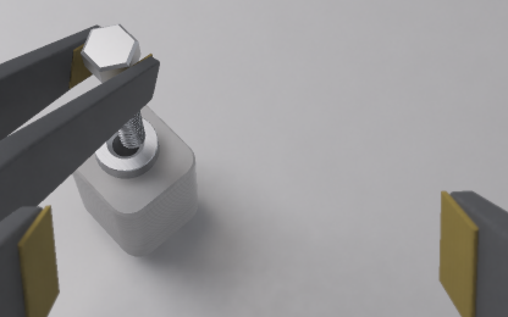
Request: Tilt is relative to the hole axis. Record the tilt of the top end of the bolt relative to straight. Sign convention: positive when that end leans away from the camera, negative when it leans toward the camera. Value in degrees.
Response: -3°
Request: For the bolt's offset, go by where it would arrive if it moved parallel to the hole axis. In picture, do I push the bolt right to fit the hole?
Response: No
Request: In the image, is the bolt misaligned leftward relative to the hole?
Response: No
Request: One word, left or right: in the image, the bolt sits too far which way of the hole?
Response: right
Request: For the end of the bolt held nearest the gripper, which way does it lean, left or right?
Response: left
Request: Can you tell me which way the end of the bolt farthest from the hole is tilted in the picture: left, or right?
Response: Left
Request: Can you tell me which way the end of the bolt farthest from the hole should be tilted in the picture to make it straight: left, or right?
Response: Right
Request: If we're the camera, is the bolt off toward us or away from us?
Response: toward us
